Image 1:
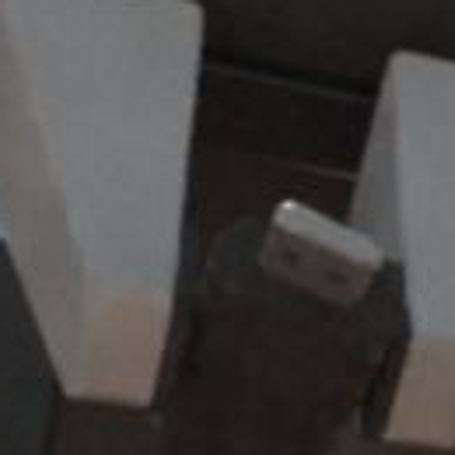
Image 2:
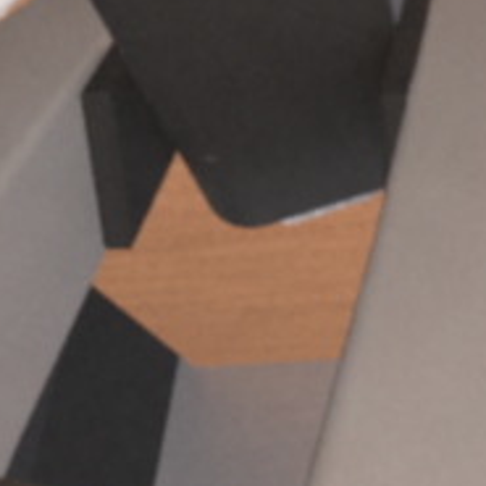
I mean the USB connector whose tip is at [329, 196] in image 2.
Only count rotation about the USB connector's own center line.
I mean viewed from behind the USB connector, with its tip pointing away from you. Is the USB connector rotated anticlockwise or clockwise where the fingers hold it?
anticlockwise
